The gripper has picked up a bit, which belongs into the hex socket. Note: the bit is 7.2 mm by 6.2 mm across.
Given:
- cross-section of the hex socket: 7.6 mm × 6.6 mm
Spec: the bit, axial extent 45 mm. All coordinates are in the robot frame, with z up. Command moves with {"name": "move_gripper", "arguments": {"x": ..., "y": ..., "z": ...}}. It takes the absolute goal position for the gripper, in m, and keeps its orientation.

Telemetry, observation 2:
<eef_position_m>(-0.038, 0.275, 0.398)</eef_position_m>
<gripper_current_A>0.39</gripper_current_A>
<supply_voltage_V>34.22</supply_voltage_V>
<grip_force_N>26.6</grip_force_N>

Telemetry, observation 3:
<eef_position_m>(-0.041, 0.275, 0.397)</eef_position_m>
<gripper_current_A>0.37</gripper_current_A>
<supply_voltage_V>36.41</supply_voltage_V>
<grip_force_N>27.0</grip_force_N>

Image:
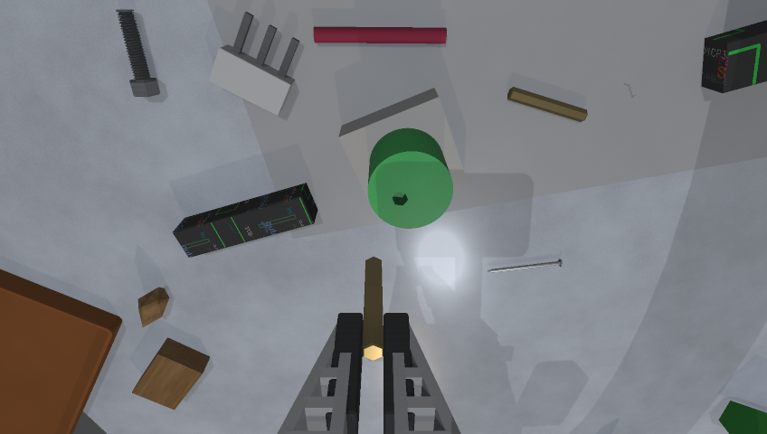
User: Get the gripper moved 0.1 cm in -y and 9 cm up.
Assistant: {"name": "move_gripper", "arguments": {"x": -0.041, "y": 0.274, "z": 0.487}}

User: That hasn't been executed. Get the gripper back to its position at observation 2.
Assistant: {"name": "move_gripper", "arguments": {"x": -0.038, "y": 0.275, "z": 0.398}}
